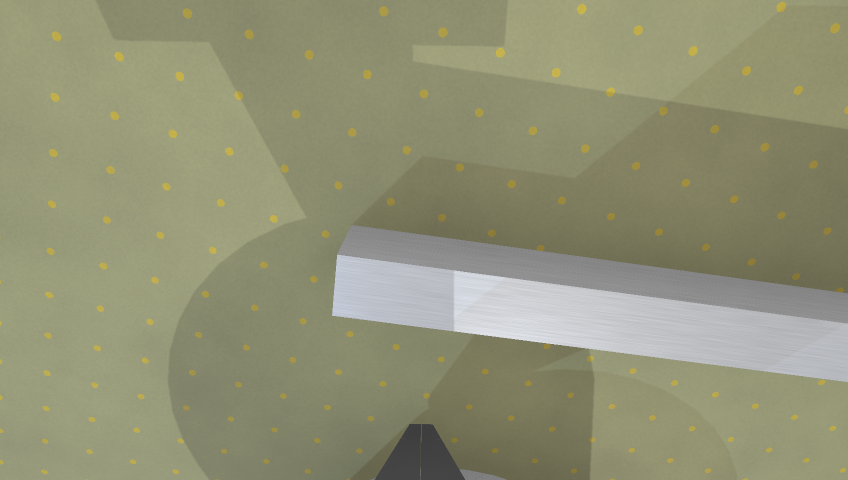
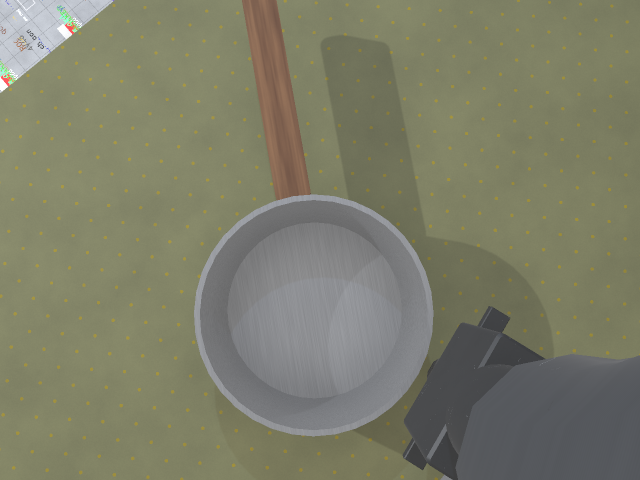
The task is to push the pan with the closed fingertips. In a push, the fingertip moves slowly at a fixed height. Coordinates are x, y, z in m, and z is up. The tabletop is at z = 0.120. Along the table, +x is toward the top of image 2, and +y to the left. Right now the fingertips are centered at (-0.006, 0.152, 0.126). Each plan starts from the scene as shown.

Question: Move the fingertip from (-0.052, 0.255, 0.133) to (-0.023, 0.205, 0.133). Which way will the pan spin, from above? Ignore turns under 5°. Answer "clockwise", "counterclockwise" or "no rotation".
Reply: counterclockwise

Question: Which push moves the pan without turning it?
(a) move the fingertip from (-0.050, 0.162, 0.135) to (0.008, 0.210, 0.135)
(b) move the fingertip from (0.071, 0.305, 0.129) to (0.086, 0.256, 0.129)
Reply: (a)

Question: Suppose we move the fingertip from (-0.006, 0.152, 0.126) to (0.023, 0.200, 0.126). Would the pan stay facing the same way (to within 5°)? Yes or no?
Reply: Yes

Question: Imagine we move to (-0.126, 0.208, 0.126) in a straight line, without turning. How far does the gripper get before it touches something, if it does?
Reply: All the way
